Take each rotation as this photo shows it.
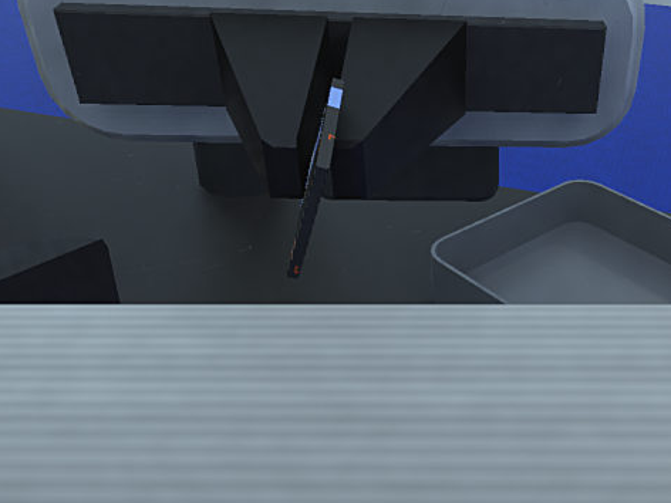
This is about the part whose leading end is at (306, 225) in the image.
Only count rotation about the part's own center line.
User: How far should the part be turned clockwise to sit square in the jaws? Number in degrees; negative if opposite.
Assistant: -18

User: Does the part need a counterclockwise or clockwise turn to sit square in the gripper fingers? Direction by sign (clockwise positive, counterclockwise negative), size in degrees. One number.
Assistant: -18

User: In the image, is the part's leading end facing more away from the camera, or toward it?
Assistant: toward
